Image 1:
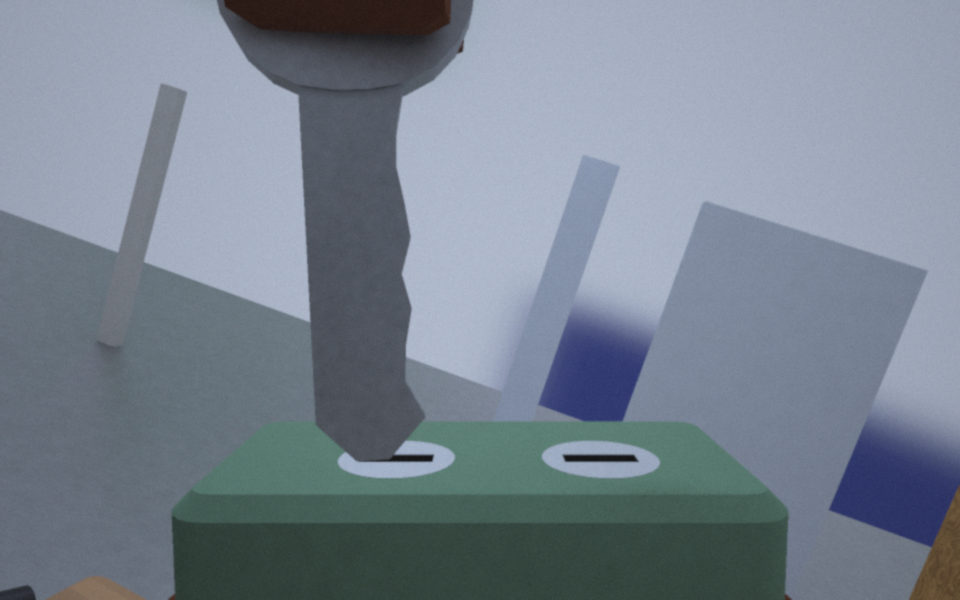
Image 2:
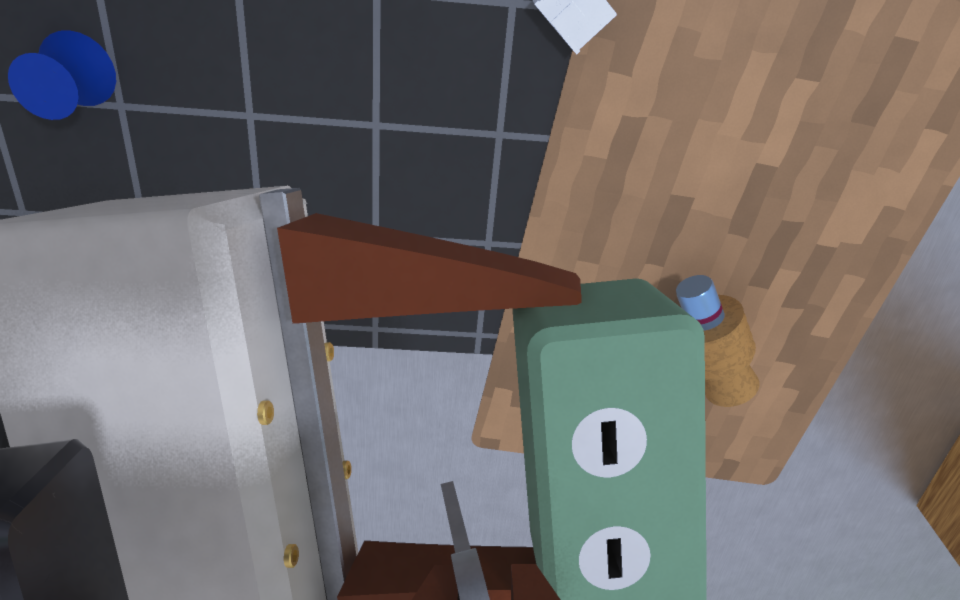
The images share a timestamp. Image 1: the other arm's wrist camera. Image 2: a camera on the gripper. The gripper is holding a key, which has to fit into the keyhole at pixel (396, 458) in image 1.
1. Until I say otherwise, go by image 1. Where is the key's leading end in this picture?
(374, 457)

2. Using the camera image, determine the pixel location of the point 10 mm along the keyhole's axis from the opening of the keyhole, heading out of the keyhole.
(396, 378)

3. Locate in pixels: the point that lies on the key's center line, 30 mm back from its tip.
(353, 76)

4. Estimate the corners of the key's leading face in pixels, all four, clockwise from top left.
(358, 456), (390, 453), (389, 459), (356, 461)

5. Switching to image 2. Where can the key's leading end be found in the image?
(450, 496)

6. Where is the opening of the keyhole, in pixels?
(609, 443)

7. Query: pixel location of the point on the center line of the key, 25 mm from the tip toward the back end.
(469, 577)

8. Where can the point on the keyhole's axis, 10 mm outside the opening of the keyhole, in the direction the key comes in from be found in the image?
(622, 468)

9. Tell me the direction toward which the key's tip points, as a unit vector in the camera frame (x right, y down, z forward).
[-0.15, -0.17, 0.97]

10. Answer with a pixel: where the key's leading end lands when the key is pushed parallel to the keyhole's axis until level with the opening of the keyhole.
(450, 468)

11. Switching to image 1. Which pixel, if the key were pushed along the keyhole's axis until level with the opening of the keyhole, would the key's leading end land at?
(375, 581)

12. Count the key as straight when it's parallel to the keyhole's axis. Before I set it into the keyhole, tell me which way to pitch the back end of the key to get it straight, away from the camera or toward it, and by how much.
Toward the camera by 7°

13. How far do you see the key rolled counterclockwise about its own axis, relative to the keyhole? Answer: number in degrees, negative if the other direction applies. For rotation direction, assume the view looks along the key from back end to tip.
6

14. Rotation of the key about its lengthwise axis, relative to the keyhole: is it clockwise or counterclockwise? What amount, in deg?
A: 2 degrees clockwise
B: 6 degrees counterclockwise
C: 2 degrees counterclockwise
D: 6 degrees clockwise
B

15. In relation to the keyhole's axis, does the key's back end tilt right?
no

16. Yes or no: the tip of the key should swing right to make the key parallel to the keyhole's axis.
no

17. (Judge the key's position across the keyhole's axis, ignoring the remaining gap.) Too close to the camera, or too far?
Too close.

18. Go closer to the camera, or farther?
Farther.
